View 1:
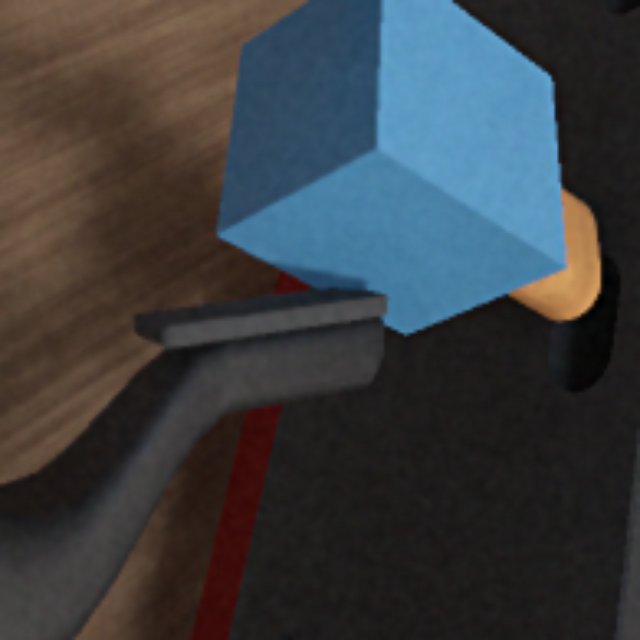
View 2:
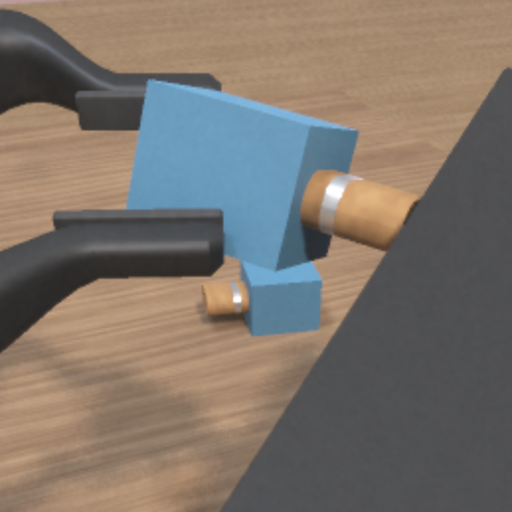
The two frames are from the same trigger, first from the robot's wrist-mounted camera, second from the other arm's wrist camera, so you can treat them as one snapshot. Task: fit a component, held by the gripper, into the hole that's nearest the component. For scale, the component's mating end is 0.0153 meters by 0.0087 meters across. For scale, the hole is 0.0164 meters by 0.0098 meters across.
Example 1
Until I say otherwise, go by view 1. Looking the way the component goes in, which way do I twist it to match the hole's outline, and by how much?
Clockwise, 18°

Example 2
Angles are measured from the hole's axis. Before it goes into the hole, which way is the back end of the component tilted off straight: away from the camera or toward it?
The back end is tilted 3° toward the camera.

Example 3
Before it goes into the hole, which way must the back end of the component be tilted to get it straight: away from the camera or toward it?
The back end must be tilted 3° away from the camera.

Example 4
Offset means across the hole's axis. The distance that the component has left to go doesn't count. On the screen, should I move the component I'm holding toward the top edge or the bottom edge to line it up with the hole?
bottom

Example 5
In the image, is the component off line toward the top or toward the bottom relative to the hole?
Toward the top

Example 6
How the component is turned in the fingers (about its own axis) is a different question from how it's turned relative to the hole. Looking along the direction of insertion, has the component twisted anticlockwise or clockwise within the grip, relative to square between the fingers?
anticlockwise

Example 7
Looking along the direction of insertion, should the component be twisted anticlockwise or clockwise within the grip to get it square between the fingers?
clockwise

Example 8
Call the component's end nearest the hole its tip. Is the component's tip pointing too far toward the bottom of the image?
Yes

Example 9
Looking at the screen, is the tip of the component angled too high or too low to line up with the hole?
Too low

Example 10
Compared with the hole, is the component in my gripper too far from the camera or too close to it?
It's too far from the camera.

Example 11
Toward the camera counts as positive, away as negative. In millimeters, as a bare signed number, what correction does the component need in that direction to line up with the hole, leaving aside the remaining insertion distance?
2
